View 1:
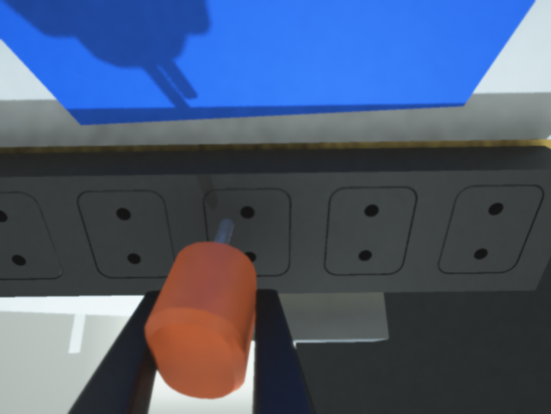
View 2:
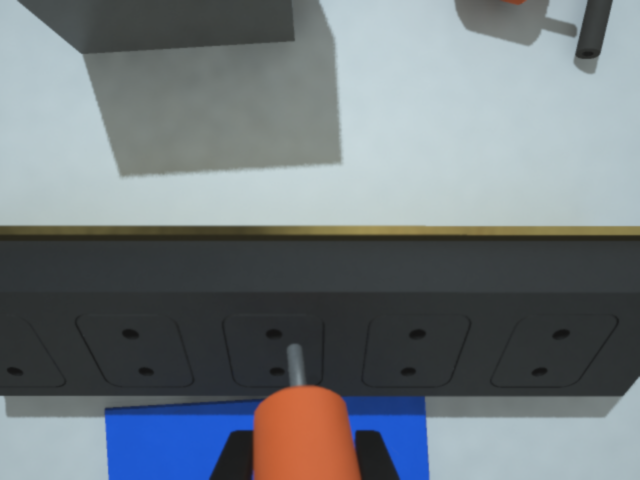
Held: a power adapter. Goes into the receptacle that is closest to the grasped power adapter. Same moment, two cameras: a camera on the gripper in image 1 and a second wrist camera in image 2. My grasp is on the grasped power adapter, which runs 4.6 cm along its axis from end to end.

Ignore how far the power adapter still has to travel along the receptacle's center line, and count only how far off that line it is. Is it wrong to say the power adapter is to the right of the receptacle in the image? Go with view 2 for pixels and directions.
No

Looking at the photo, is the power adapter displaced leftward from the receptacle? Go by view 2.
No

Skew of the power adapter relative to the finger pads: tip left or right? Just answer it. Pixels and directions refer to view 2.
left

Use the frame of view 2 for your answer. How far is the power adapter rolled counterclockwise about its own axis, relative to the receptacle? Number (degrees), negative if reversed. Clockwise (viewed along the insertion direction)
0

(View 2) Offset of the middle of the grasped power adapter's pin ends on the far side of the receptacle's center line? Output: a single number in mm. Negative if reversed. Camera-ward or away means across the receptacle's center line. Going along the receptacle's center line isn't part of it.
-0.6

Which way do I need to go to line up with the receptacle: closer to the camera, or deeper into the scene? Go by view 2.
Deeper into the scene.

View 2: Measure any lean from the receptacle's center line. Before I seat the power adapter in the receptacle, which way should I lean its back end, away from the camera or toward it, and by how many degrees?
Away from the camera, by 5 degrees.

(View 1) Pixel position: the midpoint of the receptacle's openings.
(248, 235)

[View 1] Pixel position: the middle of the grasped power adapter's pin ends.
(229, 245)

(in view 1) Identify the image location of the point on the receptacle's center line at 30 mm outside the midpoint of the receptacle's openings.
(244, 293)

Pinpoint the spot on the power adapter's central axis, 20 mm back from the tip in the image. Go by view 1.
(217, 288)

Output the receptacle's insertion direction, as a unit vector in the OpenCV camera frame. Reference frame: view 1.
[0.00, -0.49, 0.87]

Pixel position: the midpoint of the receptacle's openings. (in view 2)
(275, 353)

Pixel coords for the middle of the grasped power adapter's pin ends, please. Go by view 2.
(295, 369)

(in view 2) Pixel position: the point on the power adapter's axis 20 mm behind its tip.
(301, 430)

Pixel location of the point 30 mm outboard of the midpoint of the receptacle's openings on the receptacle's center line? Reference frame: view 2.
(268, 450)

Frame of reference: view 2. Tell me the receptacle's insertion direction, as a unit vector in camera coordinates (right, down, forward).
[0.00, -0.64, 0.77]

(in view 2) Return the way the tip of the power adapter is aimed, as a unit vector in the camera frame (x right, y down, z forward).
[-0.11, -0.57, 0.82]

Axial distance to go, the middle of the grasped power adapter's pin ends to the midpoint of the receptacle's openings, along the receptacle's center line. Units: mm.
5.8 mm

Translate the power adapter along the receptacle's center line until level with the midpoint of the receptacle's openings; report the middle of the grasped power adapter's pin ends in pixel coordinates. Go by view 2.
(295, 353)

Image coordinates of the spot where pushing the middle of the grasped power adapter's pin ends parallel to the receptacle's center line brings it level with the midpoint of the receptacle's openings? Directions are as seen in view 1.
(231, 236)

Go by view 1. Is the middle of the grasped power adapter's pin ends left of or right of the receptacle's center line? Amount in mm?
6.2 mm left

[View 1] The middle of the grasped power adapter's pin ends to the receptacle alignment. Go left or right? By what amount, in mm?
6.2 mm right
